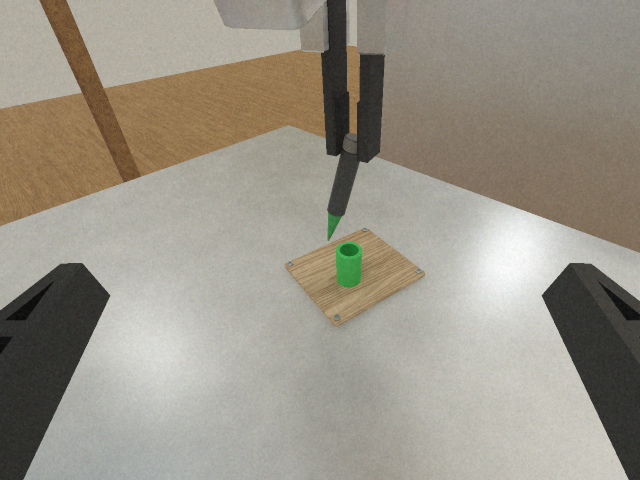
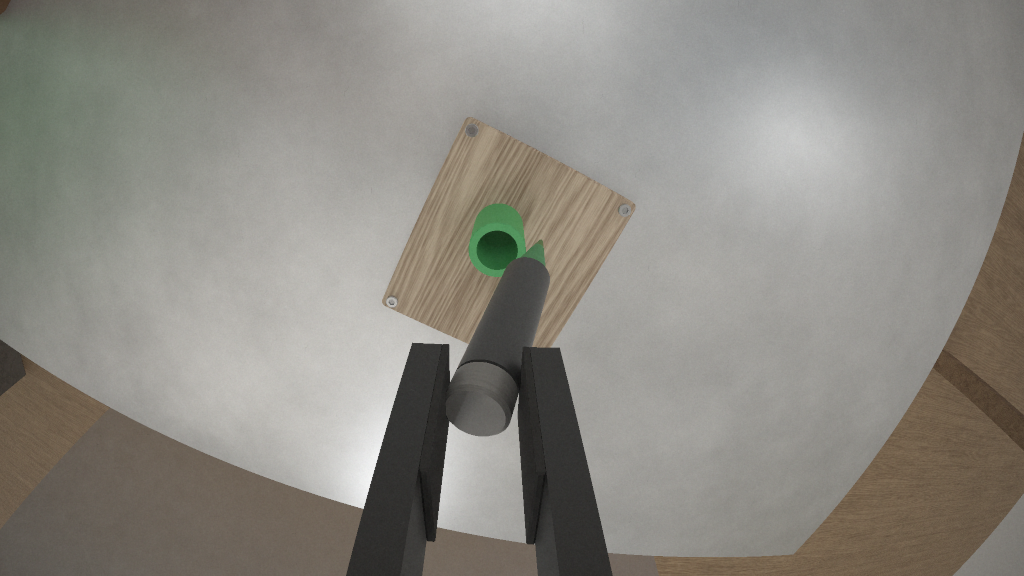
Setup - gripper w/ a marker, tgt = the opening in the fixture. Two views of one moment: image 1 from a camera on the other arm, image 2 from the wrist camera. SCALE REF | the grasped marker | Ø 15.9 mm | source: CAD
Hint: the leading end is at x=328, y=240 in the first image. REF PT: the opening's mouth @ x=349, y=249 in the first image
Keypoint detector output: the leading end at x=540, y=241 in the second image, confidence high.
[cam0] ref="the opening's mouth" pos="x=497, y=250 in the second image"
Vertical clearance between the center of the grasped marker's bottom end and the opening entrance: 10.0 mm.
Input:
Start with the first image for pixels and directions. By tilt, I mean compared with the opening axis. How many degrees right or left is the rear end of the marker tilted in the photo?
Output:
13° right.
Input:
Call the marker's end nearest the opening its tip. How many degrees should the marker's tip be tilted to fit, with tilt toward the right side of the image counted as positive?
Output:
13°
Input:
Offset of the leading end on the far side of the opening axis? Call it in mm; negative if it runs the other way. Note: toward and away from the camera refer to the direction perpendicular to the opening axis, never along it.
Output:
1.9
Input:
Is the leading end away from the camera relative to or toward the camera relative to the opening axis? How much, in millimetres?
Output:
away, 1.9 mm
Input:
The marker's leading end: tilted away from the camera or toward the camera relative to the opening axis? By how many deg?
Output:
away, 1°
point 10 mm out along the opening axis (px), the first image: x=349, y=241
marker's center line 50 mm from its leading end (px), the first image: x=340, y=194
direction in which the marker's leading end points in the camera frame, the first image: [-0.19, 0.75, 0.63]
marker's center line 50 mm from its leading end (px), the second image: x=517, y=302
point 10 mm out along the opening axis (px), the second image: x=496, y=258
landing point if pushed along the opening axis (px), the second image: x=539, y=234
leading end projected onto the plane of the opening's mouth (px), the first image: x=328, y=248
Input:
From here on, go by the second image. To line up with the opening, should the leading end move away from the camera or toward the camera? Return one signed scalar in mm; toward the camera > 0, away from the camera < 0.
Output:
-5.9
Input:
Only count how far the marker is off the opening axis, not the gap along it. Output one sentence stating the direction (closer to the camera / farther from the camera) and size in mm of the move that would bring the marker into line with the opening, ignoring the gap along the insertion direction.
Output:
Move it 5.9 mm farther from the camera.
